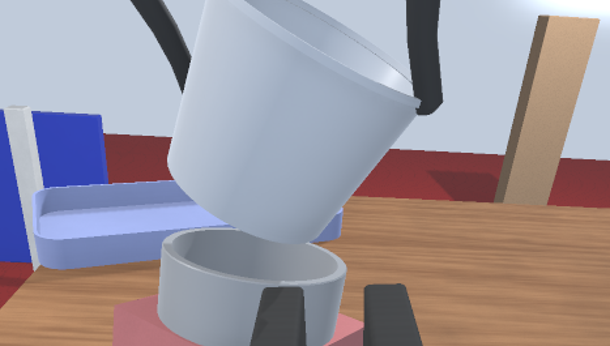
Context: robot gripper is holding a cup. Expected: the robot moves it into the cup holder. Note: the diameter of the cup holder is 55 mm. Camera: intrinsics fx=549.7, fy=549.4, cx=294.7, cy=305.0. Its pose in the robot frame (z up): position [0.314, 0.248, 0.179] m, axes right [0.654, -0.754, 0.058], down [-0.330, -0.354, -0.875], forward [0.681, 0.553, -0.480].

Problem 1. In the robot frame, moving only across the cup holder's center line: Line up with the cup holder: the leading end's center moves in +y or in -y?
-y
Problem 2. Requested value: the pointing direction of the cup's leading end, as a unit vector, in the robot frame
[-0.18, 0.38, -0.91]
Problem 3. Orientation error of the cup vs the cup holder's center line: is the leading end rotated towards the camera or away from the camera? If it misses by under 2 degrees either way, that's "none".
away
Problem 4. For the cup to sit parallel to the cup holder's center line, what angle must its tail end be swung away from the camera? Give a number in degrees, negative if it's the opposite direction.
15
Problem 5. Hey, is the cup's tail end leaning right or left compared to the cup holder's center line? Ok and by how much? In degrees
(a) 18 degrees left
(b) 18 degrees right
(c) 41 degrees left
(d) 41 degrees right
b
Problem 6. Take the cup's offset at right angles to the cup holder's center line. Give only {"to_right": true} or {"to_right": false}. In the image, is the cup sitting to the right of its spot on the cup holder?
{"to_right": false}
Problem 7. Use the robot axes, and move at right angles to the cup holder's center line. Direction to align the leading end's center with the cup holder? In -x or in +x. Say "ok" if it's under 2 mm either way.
+x
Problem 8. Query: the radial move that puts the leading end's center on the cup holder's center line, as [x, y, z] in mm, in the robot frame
[4.1, -3.2, -0.6]
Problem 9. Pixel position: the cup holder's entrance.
[256, 252]
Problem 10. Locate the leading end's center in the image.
[248, 190]
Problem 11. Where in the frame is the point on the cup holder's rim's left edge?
[173, 240]
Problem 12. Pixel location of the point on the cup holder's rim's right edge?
[337, 263]
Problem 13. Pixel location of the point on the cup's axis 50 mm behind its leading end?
[325, 36]
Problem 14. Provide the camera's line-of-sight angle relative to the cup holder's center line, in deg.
74 degrees
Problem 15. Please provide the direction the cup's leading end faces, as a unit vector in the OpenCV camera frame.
[-0.46, 0.72, 0.52]
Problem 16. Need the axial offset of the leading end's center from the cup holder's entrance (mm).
19.9 mm
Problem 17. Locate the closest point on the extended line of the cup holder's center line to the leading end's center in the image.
[264, 192]
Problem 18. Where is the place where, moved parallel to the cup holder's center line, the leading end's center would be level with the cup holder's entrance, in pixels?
[240, 250]
